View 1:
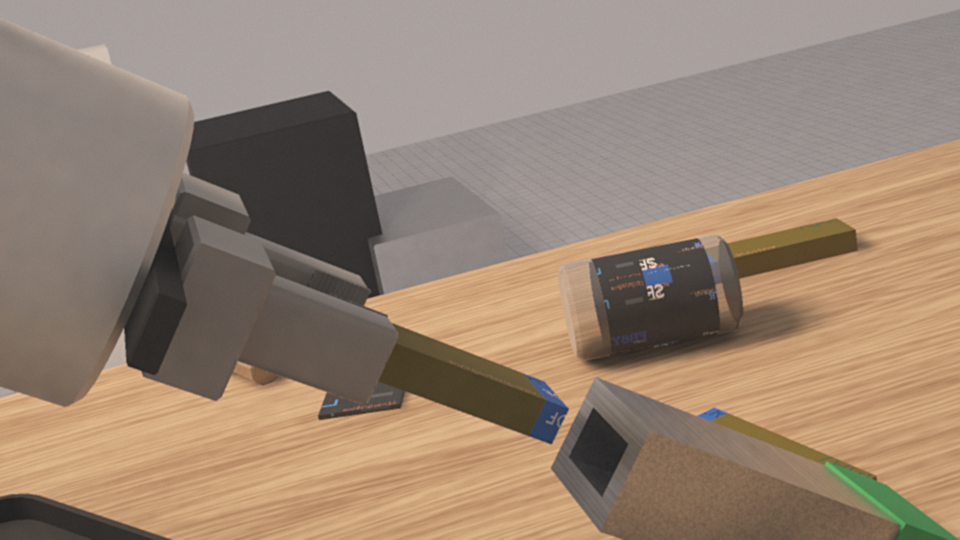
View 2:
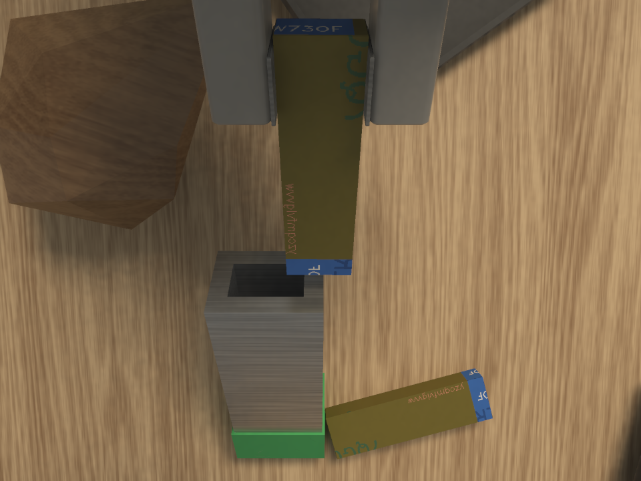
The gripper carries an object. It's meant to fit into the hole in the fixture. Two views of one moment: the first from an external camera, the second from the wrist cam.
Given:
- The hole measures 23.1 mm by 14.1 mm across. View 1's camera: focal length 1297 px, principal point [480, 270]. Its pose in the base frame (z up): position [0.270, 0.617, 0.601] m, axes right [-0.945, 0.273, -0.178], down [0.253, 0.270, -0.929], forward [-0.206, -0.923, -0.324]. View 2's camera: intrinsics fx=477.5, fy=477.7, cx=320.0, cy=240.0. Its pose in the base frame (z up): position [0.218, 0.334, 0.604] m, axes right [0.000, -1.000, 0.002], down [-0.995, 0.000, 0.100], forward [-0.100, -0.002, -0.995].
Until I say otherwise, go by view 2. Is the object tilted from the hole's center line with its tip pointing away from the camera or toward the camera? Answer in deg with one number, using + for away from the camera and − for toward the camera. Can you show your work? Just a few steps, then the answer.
Tip at [319, 263]
50 mm back along its center line: [320, 110]
If it were straight, that would be at [319, 110]
The difference has a component of 0.4 px toward the camera
At about 2.07 px/mm, that's 0.4 / 2.07 = 0.2 mm
Its back end leans asin(0.2 / 50) = 0° that way
Answer: 0
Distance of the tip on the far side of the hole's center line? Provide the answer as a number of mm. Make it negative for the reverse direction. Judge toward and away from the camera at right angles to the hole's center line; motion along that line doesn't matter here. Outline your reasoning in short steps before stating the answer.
View 2: tip at [319, 263], hole at [267, 279]
View 1: tip at [548, 412], hole at [597, 450]
Let g be the gap along the axis, d the offset away from view 2's camera, and s the offset to the right in view 2
s ≈ 16.1 mm
In view 2 it looks 3.1 mm out along the axis: 0.69 g + 0.73 d - 0.06 s = 3.1
In view 1 it looks -4.8 mm across the axis (down is positive): 0.98 d - 0.17 s = -4.8
Solving: g = 8.1 mm, d = -2.1 mm
Answer: -2.1
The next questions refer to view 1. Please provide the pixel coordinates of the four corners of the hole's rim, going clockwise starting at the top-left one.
[593, 406], [628, 443], [602, 497], [568, 457]
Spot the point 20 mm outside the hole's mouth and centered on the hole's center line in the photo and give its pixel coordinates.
[525, 424]
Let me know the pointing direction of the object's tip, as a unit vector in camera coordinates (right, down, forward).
[0.87, 0.36, 0.35]
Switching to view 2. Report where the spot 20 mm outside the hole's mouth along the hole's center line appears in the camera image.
[262, 231]
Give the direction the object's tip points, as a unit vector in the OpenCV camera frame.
[-0.01, 0.74, 0.68]
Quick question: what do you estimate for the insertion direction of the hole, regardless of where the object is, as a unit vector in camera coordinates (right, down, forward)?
[0.00, 0.74, 0.67]
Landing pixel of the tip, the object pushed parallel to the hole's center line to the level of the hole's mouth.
[319, 281]
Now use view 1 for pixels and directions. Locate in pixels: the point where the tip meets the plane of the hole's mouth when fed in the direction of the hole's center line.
[575, 422]
